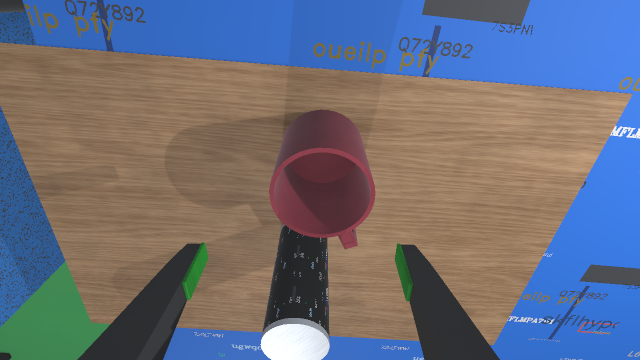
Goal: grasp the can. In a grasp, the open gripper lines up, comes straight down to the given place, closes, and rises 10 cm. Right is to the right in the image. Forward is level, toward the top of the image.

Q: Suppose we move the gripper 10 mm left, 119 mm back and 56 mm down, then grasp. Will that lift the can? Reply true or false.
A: true
